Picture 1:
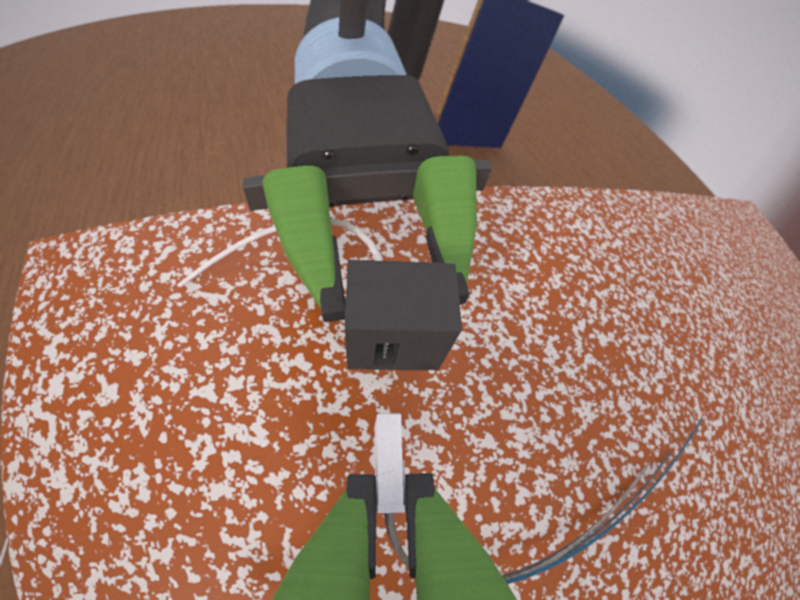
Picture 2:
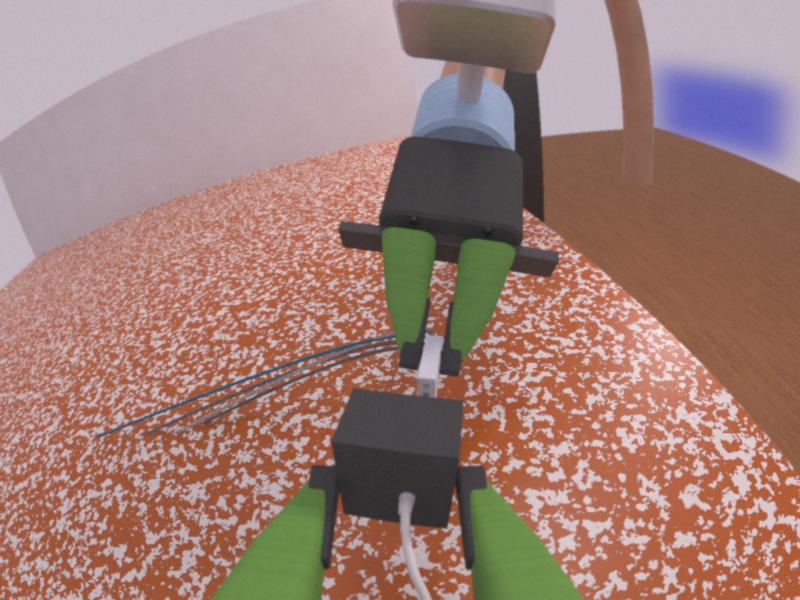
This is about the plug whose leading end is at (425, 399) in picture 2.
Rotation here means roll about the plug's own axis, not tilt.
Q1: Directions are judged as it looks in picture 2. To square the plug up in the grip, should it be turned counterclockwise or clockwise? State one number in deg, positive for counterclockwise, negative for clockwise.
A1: -4
